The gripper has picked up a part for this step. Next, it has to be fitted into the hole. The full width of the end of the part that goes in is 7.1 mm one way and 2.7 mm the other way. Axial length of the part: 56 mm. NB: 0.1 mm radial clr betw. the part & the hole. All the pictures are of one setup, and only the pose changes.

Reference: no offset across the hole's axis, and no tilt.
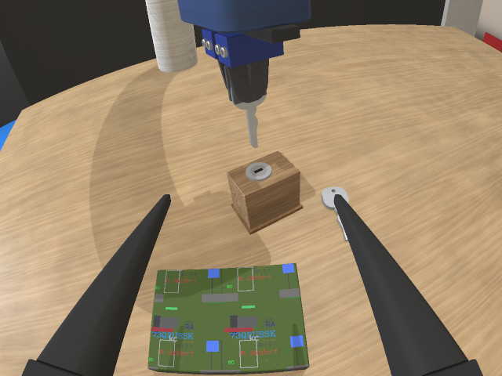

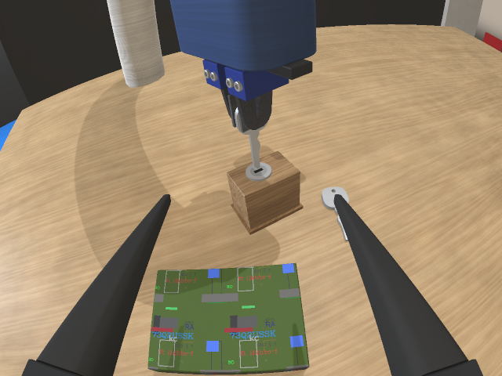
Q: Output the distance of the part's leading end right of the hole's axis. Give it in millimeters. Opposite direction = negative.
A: -0.1
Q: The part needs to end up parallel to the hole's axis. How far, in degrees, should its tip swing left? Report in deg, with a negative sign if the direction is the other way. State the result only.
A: 0
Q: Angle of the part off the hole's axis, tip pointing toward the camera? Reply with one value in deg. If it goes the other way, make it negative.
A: 0
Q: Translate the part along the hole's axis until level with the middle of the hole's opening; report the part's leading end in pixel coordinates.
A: (258, 170)
